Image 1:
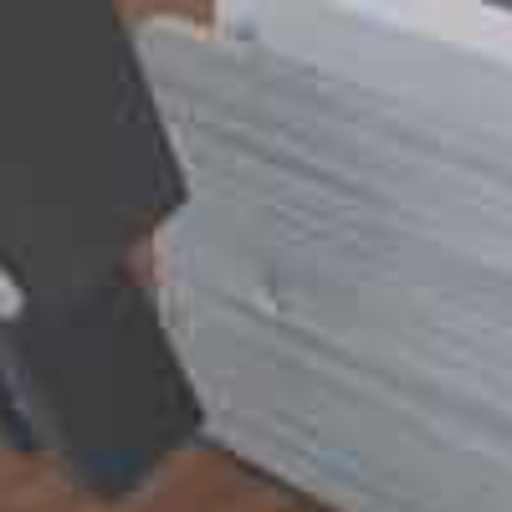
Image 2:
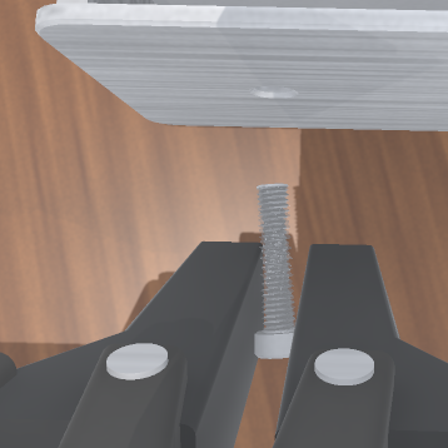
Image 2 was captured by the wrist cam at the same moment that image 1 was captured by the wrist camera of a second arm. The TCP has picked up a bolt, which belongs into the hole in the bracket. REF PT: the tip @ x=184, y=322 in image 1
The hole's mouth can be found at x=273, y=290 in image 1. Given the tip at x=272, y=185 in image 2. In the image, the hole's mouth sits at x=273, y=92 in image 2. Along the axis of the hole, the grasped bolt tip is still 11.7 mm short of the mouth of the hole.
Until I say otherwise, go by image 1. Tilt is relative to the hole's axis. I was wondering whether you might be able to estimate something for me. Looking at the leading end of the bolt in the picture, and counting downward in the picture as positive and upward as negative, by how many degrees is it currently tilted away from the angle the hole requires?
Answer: -4°
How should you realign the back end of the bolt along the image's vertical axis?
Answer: Tilt it up
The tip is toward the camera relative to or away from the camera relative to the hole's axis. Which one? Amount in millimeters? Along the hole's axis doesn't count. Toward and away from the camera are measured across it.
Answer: Toward, 1 mm
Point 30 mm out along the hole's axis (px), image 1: x=32, y=384
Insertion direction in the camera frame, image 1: [0.77, -0.41, 0.49]
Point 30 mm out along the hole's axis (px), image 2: x=263, y=339
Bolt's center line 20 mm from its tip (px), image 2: x=281, y=354
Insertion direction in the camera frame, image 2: [0.02, -0.98, 0.17]
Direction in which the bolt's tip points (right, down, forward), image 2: [-0.07, -0.99, 0.15]
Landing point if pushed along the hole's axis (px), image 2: x=276, y=91
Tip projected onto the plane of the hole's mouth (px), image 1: x=275, y=287
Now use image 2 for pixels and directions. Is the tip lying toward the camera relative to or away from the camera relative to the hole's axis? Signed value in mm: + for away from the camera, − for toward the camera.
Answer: 0
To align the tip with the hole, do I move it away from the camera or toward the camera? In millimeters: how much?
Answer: 0 mm
